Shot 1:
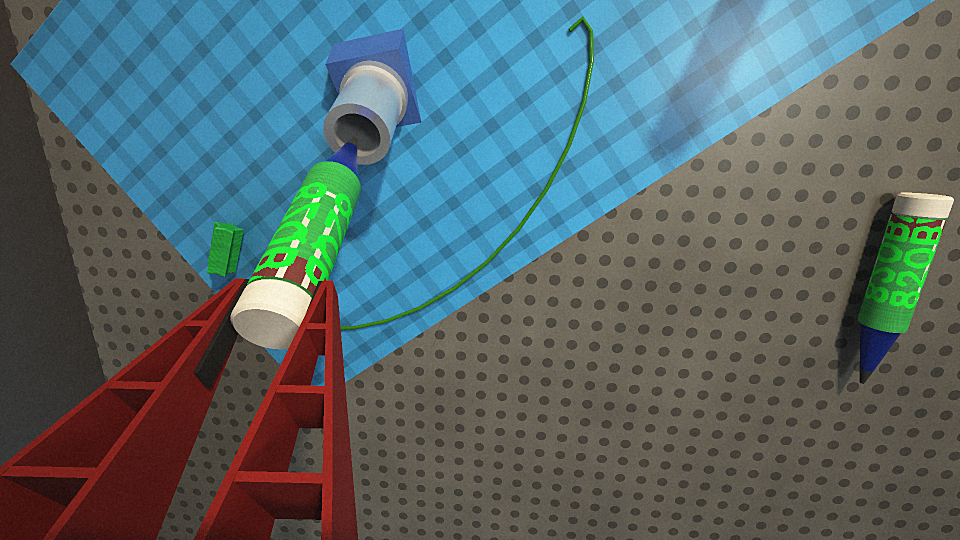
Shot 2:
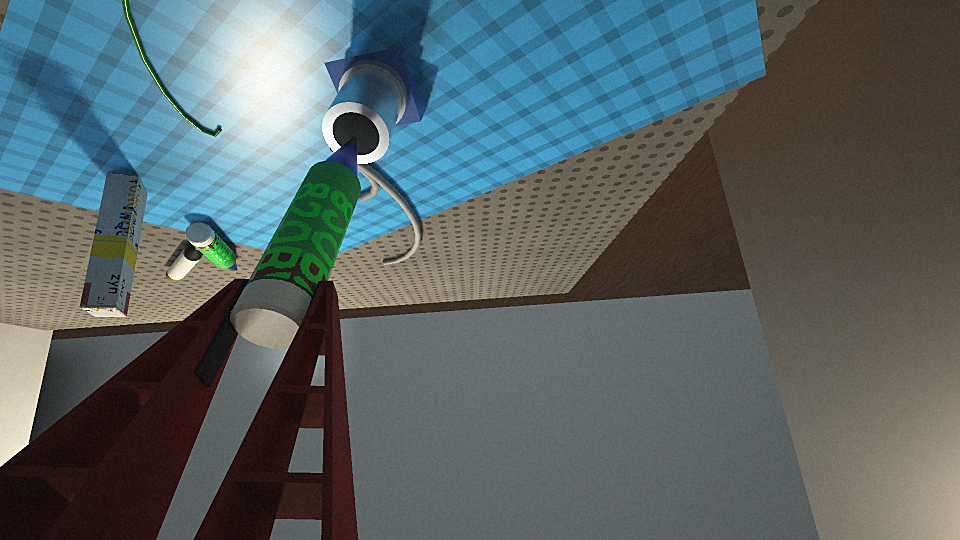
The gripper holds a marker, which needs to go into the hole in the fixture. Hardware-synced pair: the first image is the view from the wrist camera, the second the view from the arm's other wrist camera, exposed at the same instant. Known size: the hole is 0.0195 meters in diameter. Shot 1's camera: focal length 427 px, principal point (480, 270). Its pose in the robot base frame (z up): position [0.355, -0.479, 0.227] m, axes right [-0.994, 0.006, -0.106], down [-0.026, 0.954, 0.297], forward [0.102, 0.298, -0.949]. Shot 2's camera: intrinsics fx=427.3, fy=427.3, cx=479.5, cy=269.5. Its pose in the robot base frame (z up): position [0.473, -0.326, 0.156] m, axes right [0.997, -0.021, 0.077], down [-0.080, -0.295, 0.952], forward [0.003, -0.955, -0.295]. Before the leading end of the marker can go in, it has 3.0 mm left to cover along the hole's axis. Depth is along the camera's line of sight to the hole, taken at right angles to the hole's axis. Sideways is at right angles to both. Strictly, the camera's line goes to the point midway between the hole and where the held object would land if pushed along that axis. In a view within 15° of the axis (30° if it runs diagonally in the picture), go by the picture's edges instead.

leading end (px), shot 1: (355, 138)
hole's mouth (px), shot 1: (357, 135)
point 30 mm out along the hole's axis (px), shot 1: (339, 175)
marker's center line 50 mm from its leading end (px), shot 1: (321, 212)
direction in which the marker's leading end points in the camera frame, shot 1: [0.02, -0.71, 0.71]
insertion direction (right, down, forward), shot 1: [0.02, -0.71, 0.71]
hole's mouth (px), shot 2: (356, 134)
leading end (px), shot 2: (354, 138)
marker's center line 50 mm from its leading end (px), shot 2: (321, 212)
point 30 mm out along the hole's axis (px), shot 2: (338, 173)
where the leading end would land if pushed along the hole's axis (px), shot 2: (356, 134)
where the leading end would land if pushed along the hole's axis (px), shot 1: (356, 135)
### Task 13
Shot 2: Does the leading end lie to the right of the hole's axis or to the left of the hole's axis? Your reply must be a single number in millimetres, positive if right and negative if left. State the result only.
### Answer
0.2
